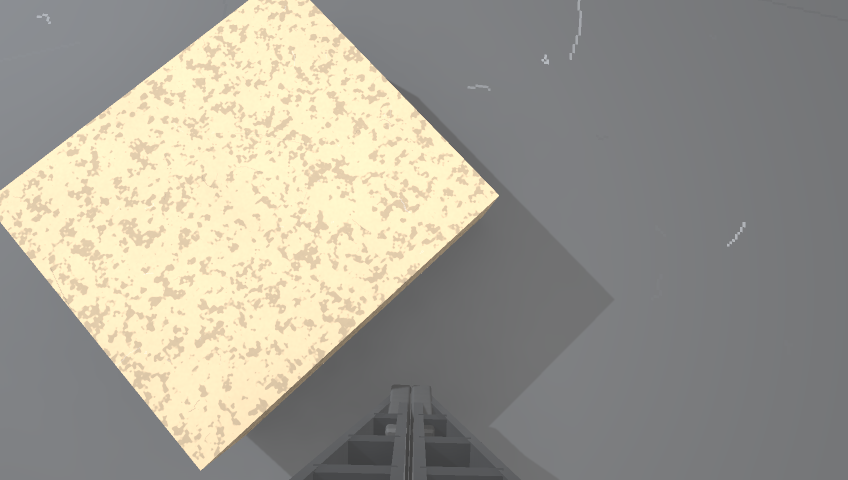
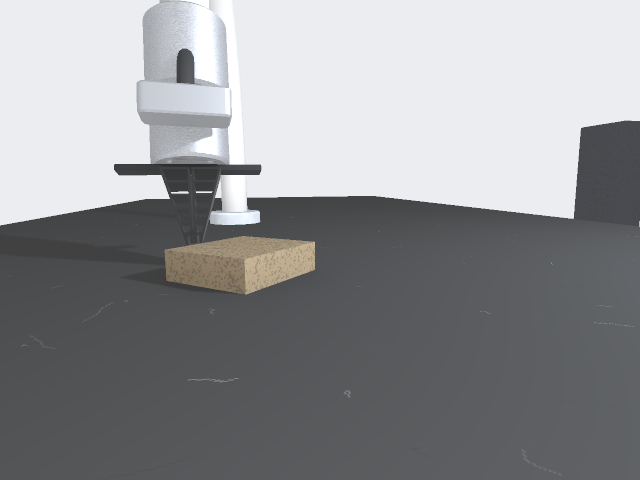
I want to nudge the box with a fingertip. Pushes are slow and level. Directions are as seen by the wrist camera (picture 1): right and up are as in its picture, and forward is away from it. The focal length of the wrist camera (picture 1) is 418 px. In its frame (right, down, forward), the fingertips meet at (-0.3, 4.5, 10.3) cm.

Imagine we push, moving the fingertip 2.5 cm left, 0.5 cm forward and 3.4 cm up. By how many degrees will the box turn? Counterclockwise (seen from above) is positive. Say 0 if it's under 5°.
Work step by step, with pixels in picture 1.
The push goes from (410, 422) to (313, 284).
In picture 1, it goes mostly up.
The center of mass is at (264, 210).
The push's line passes through the center of mass.
Pushing up, through the center of mass, slides it with almost no turn.
Answer: 0
